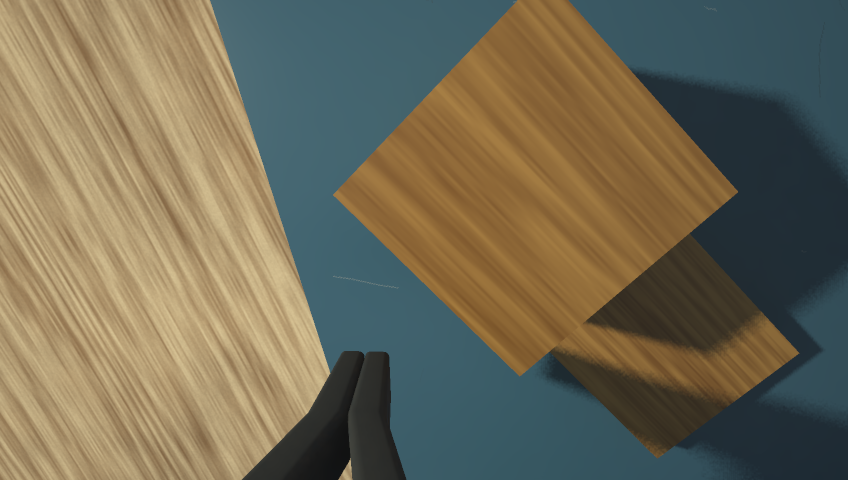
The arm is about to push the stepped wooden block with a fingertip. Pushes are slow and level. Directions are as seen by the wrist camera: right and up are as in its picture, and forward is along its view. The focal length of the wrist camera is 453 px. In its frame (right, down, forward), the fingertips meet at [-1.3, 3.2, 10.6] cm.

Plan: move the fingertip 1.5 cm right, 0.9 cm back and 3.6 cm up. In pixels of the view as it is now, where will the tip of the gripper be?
[433, 221]

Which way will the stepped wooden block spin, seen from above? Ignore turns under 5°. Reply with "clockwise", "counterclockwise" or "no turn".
clockwise
